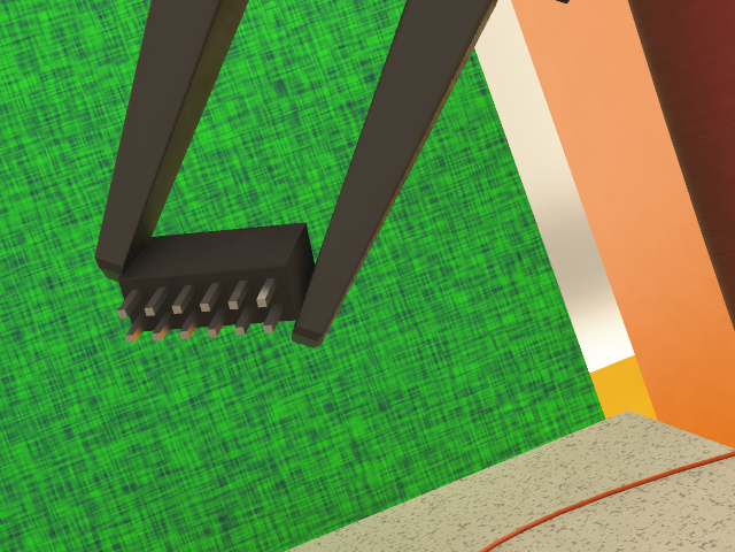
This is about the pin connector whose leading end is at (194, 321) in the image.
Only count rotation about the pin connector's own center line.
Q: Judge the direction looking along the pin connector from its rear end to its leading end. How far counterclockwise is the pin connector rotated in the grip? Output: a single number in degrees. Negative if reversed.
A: -26
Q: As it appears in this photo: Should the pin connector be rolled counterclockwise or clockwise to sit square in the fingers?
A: clockwise
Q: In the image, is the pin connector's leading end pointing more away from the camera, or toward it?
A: toward
